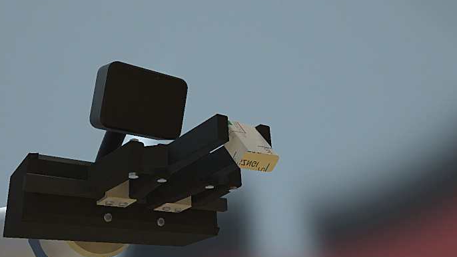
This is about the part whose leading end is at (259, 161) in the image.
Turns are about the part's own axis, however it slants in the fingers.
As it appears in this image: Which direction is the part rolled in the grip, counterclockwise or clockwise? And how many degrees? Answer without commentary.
2° counterclockwise
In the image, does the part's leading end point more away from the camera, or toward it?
Toward
